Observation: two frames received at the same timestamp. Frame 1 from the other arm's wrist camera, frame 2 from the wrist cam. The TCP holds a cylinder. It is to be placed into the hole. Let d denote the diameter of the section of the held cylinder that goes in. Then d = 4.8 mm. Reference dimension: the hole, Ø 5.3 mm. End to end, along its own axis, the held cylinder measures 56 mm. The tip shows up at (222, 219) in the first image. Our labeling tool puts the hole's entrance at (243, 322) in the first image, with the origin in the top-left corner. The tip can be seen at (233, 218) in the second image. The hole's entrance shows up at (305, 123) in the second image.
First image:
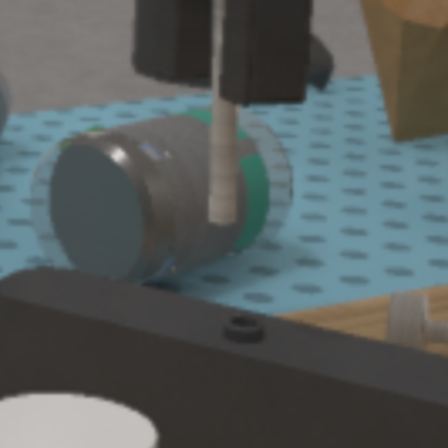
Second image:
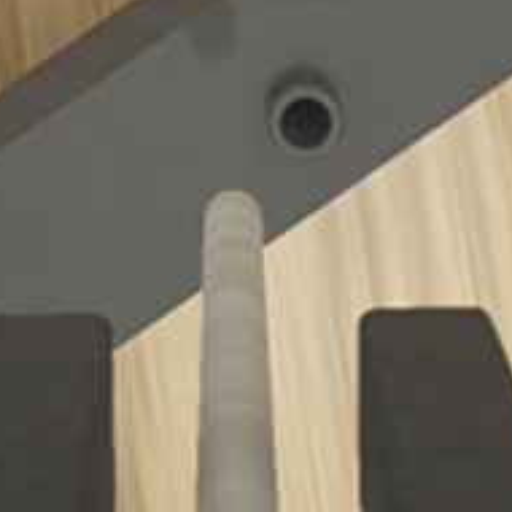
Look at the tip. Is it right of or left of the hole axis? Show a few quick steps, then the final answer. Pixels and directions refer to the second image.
Tip at (233, 218), hole at (305, 123)
Gap along the axis ≈ 17.4 mm
Pushed straight in, it lands at (232, 138)
Its miss has a component of 74.4 px left
Scale that way ≈ 10.08 px/mm
Offset = 74.4 / 10.08 = 7.4 mm
Answer: Left

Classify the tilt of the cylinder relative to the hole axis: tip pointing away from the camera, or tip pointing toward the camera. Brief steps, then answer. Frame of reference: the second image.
If it were straight, the cylinder would be seen about 25° from end-on
It's seen about 27° from end-on
Its back end leans 27 - 25 = 2° away from the camera, so its tip points toward the camera
Answer: Toward
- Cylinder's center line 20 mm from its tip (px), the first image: (224, 114)
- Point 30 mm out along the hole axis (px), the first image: (254, 162)
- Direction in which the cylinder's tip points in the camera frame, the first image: [0.01, 0.98, 0.19]
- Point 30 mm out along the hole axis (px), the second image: (332, 275)
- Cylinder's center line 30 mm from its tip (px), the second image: (236, 468)
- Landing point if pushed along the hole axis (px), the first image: (216, 310)
